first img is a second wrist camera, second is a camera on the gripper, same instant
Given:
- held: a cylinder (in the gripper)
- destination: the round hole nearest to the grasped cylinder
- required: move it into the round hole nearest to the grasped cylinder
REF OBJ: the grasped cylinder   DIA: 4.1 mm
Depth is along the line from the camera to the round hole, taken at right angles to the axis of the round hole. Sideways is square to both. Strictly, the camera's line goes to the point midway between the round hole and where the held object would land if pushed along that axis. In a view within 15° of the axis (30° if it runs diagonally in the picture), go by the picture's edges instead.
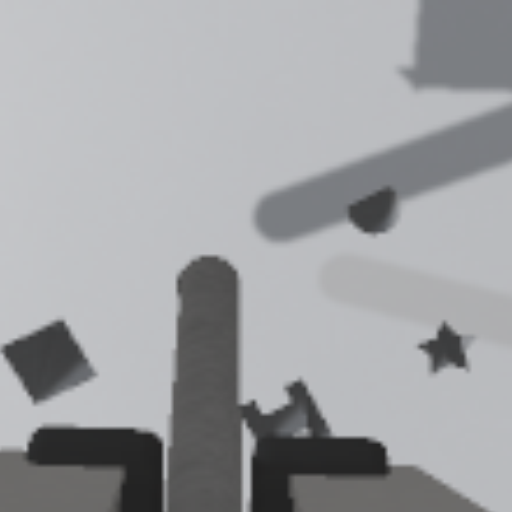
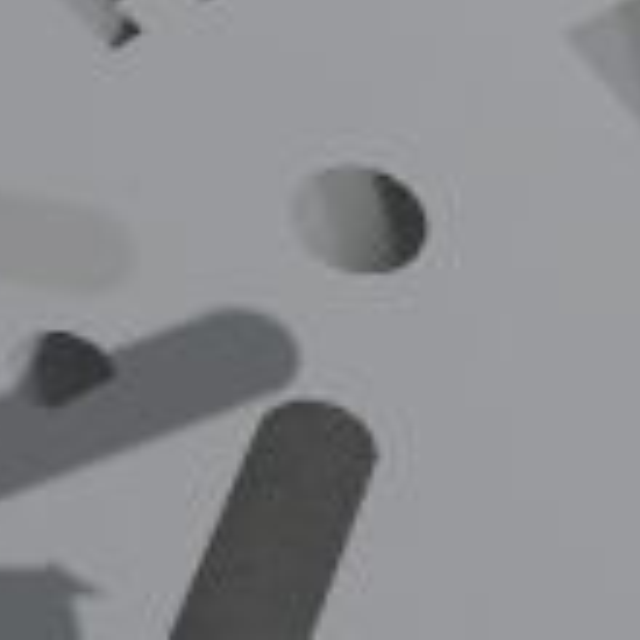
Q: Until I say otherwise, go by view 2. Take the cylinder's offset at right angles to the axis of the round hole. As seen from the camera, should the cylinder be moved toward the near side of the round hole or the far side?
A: near

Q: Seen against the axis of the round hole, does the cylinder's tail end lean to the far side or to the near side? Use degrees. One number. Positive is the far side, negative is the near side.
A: -1

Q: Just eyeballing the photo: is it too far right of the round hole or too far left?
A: It's too far right.
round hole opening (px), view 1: [208, 287]
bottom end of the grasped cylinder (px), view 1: [209, 282]
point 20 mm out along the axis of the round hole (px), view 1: [201, 422]
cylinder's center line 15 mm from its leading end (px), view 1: [206, 389]
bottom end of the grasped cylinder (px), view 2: [315, 447]
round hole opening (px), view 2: [358, 220]
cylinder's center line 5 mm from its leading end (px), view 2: [268, 568]
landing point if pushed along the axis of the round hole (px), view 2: [371, 299]
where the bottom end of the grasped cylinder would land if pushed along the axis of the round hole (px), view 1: [211, 244]
